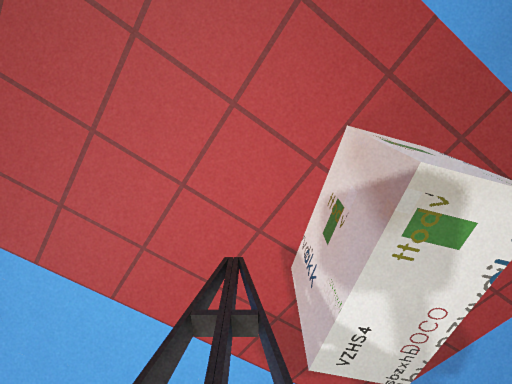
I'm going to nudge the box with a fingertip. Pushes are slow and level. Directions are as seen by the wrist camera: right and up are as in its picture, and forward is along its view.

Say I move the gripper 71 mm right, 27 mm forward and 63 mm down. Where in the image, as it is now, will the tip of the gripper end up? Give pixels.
[386, 378]

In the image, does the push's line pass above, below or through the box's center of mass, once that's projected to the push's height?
Below it

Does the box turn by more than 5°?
Yes
